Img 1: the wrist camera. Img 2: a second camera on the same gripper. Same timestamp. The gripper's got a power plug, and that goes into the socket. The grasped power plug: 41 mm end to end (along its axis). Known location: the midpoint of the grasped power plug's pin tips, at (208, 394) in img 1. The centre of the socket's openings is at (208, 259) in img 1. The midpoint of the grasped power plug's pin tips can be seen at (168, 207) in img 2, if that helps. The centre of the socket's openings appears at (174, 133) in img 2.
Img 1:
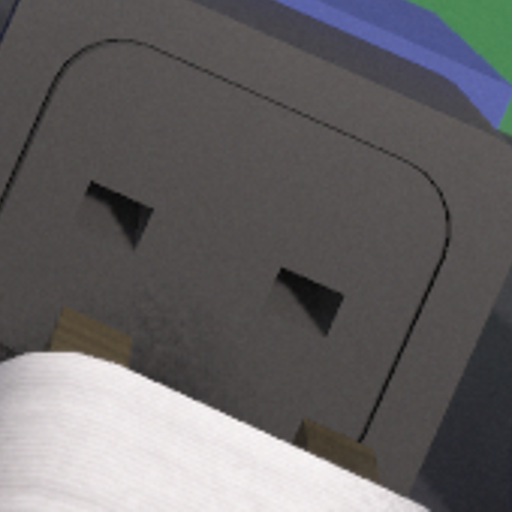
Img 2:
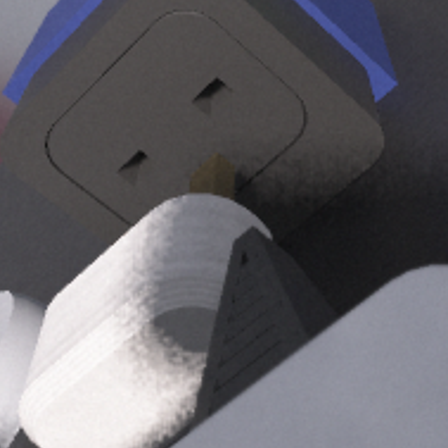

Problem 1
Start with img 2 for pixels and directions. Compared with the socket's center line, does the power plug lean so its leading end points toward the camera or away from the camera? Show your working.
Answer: If it were straight, the power plug would be seen about 35° from end-on
It's seen about 36° from end-on
Its back end leans 36 - 35 = 1° away from the camera, so its leading end points toward the camera
So: toward
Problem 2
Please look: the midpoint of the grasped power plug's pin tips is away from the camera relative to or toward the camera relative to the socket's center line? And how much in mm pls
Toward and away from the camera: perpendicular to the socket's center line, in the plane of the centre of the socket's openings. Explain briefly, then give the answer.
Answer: Img 2: leading end at (168, 207), socket at (174, 133)
Img 1: leading end at (208, 394), socket at (208, 259)
Let g be the gap along the axis, d the offset away from img 2's camera, and s the offset to the right in img 2
s ≈ 1.2 mm
In img 2 it looks 12.5 mm out along the axis: 0.5 g + 0.87 d - 0.01 s = 12.5
In img 1 it looks -0.3 mm across the axis (right is positive): -0.99 d + 0.14 s = -0.3
Solving: g = 24.2 mm, d = 0.5 mm
So: away, 0.5 mm
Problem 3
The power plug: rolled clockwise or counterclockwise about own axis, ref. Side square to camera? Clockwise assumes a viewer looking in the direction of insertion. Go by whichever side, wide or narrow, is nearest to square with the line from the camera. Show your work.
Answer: Across its leading end, its midline runs from (159, 201) to (177, 214)
Square to the camera, that would run from (156, 206) to (180, 209)
So it's rolled about 35° clockwise
So: clockwise
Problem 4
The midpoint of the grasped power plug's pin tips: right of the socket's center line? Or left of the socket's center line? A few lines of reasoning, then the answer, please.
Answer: Leading end at (168, 207), socket at (174, 133)
Gap along the axis ≈ 24.2 mm
Pushed straight in, it lands at (180, 137)
Its miss has a component of 6.0 px right
Scale that way ≈ 5.17 px/mm
Offset = 6.0 / 5.17 = 1.2 mm
So: right
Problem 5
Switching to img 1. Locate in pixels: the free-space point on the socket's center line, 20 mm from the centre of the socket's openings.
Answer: (210, 354)
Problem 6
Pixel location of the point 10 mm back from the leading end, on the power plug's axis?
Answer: (206, 469)
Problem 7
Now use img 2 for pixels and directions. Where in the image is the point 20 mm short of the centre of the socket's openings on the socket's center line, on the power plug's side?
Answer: (164, 190)
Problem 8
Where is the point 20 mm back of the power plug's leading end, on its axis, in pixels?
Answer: (157, 286)
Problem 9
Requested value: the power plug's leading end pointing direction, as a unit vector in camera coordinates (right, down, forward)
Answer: [0.01, -0.49, 0.87]
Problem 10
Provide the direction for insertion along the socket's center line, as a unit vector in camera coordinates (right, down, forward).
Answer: [0.02, -0.46, 0.89]
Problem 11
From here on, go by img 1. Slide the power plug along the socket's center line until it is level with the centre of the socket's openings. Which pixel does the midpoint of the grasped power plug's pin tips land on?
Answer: (205, 270)
